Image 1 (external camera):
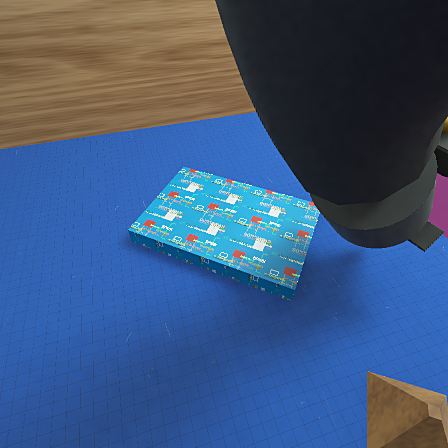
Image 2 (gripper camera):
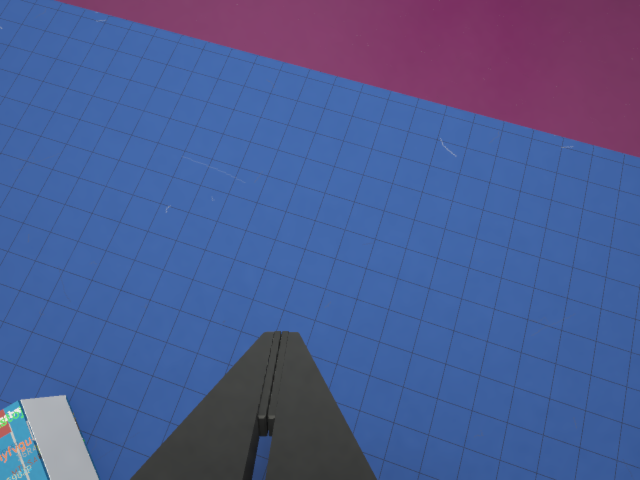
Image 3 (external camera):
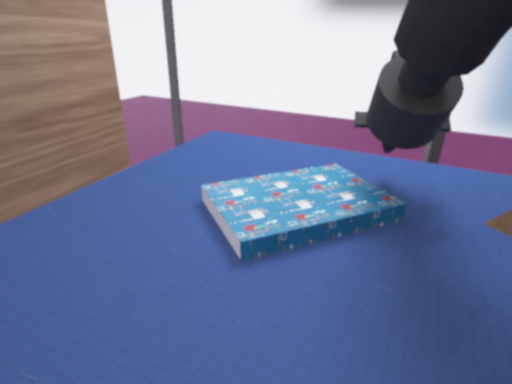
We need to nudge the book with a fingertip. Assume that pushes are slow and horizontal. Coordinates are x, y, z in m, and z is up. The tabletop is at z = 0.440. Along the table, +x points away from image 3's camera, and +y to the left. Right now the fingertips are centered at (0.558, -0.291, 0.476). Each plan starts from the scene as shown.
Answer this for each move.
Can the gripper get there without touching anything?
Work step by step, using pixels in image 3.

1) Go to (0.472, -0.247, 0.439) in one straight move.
Path of the gripper's tip: (386, 151) to (368, 206)
Height above the table: 0.036 m to -0.001 m
After 0.071 m, a finger hits the book at (370, 183).
Answer: No.

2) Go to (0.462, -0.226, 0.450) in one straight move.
Path of the gripper's tip: (386, 151) to (354, 201)
Height above the table: 0.036 m to 0.010 m
After 0.071 m, a finger hits the book at (365, 180).
Answer: No.

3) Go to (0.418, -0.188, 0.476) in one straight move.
Path of the gripper's tip: (386, 151) to (329, 198)
Height above the table: 0.036 m to 0.036 m
Nothing is in the way.
Answer: Yes.
